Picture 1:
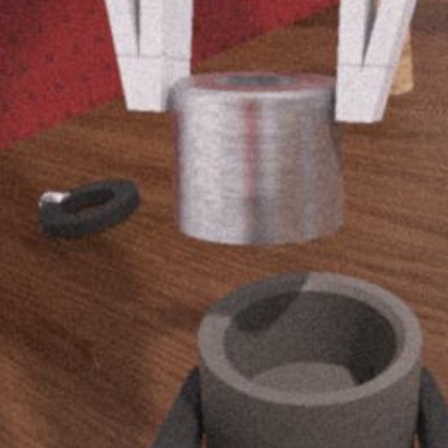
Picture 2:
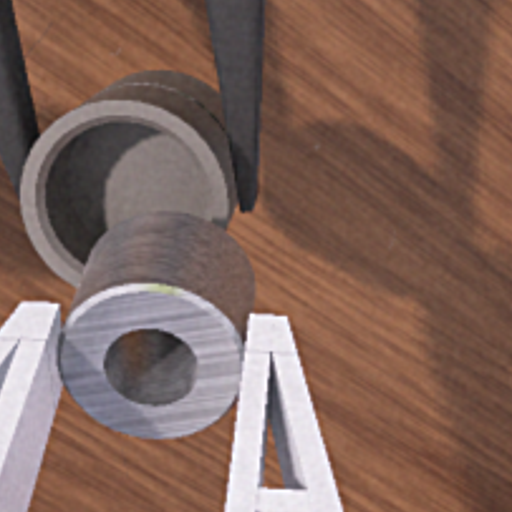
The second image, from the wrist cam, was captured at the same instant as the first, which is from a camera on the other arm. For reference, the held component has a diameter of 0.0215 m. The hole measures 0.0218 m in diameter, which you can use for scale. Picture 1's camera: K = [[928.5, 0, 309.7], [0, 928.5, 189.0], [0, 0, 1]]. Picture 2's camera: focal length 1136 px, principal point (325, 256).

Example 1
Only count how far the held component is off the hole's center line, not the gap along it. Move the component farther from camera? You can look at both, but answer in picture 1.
No

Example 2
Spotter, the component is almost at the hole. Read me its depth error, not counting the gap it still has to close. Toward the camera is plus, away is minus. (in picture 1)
-9.2 mm

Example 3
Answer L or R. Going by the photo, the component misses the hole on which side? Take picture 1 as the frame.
L

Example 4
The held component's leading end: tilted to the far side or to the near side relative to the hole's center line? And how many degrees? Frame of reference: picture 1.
Near side, 13°

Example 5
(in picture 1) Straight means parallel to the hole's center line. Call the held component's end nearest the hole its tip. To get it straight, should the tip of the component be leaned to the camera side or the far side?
Lean it 13° to the far side.

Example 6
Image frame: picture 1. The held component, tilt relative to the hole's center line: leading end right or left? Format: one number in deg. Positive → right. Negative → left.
-1
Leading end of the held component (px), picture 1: (259, 219)
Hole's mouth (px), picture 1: (310, 331)
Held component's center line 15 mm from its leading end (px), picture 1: (258, 103)
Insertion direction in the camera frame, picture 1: [0.00, 0.89, 0.45]
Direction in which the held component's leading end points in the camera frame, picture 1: [-0.01, 0.97, 0.24]
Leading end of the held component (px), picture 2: (170, 286)
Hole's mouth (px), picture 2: (124, 203)
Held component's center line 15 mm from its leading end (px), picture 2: (154, 353)
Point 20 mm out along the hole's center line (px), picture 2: (90, 244)
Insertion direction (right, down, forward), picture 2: [0.03, -0.29, 0.96]
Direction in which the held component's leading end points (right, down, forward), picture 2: [0.00, -0.49, 0.87]
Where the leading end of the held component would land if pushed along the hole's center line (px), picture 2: (183, 261)
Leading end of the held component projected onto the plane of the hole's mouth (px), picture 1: (261, 292)
